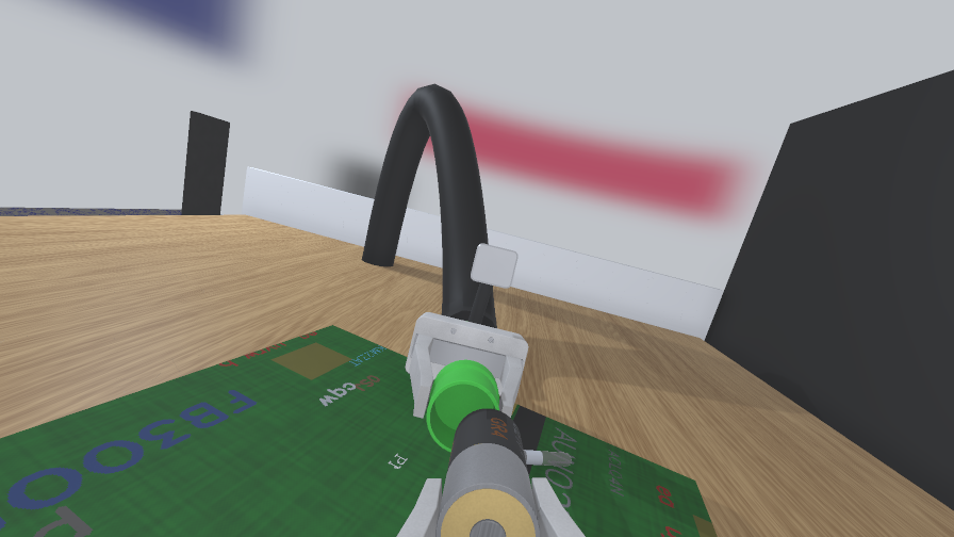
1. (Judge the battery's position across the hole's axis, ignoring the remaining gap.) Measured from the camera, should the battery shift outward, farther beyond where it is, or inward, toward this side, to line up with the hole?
Inward

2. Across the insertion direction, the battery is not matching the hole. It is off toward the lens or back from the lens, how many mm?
Back from the lens, 10.6 mm.

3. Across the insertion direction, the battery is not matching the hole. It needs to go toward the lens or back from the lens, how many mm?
Toward the lens, 10.6 mm.

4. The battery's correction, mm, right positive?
-11.8 mm

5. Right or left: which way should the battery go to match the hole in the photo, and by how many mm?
Left, 11.8 mm

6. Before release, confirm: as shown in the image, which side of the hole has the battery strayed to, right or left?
Right

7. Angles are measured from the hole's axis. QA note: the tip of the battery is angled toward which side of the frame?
Right
